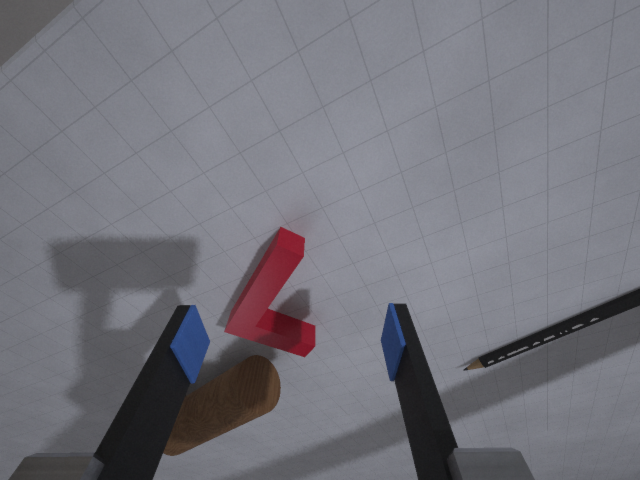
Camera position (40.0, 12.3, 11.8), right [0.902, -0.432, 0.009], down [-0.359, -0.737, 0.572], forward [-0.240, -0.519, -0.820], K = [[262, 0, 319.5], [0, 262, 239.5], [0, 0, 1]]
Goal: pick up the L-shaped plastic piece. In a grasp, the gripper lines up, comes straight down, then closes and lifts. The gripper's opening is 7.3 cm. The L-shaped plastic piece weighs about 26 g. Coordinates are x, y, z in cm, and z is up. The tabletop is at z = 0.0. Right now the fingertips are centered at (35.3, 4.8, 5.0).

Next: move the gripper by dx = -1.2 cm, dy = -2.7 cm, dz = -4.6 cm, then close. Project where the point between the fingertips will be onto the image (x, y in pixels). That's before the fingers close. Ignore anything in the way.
(303, 290)

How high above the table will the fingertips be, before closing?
0.4 cm

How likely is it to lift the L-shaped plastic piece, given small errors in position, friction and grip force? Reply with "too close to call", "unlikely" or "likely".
unlikely

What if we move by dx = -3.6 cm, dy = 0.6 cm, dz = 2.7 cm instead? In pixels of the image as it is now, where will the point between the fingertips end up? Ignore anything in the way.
(188, 407)

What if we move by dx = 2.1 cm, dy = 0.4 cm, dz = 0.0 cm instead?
(336, 301)
